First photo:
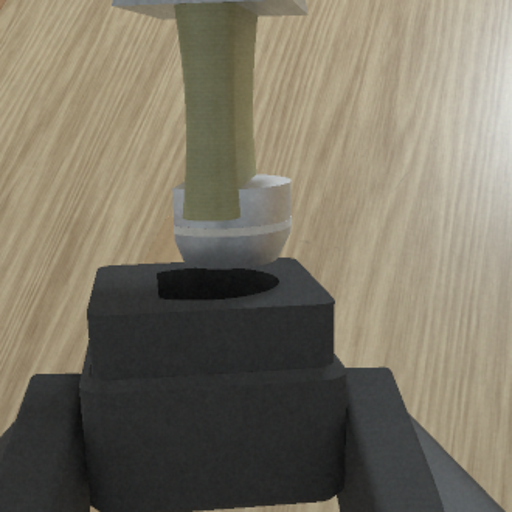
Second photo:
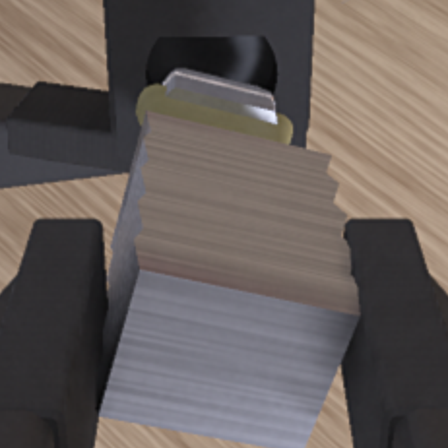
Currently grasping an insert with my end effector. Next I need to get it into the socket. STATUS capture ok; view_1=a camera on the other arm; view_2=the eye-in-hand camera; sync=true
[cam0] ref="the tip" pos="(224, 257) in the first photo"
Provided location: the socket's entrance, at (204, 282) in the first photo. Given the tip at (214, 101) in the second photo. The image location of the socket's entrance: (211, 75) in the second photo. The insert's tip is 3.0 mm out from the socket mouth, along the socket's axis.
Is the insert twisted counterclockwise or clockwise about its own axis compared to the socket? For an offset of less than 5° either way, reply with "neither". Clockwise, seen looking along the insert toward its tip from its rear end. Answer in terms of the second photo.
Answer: clockwise
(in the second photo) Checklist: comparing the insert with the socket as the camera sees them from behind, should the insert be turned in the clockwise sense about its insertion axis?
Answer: No
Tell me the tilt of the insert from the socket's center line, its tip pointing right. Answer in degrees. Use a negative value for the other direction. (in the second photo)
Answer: 1
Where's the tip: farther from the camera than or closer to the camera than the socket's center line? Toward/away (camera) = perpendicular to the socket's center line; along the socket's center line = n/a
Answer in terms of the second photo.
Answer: farther
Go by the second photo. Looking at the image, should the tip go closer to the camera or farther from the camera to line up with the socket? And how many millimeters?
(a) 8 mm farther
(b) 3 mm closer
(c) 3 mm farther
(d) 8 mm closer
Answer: b
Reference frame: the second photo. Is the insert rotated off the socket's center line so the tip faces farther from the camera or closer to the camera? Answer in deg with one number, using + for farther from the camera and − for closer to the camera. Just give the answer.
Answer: 0
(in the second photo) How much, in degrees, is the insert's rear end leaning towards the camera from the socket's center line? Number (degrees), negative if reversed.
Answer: 0
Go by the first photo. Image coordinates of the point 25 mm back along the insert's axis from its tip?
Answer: (219, 38)
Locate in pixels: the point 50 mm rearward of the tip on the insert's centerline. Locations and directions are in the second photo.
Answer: (223, 316)
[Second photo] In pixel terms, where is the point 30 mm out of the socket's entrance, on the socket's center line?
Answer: (220, 177)
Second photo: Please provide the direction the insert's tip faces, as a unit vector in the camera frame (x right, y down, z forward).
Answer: [-0.04, -0.50, 0.86]
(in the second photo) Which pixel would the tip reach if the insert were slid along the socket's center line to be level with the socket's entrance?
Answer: (213, 93)
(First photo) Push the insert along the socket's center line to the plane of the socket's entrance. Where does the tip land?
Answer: (225, 281)
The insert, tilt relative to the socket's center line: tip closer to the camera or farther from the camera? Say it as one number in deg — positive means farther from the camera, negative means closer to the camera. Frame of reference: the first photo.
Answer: 1
